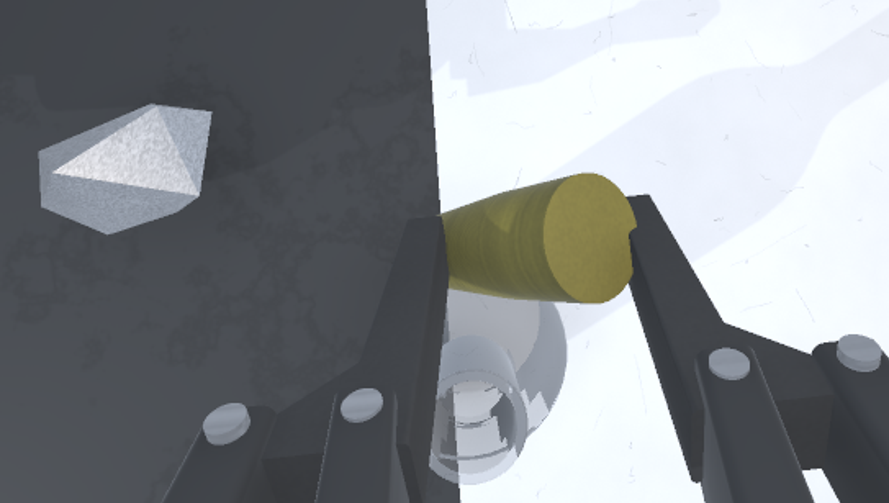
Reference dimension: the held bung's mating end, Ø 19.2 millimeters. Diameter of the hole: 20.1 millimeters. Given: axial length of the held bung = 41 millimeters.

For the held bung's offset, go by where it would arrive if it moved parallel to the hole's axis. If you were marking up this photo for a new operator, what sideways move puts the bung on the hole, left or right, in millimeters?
Right, 5 mm
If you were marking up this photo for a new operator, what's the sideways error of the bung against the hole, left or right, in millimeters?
Left, 5 mm
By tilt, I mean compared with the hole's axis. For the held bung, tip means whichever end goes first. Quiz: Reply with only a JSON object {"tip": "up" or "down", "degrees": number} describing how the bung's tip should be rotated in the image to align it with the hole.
{"tip": "up", "degrees": 5.1}
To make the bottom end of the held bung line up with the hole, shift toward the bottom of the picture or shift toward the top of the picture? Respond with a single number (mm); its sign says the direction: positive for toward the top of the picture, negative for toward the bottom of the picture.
-40
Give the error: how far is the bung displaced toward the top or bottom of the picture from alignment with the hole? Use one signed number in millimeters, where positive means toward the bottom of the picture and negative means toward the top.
-40 mm
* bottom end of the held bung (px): [452, 250]
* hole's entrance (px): [472, 427]
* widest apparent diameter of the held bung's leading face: 77 px
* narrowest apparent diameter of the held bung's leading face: 65 px
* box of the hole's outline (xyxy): [426, 380, 517, 473]
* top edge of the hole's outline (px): [472, 380]
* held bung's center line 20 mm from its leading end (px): [511, 244]
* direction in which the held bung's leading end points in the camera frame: [-0.63, 0.16, 0.76]
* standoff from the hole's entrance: 16 mm
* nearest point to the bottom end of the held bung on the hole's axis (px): [473, 453]
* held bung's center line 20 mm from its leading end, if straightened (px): [450, 256]
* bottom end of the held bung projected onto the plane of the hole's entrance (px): [453, 246]
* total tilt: 33.0 degrees
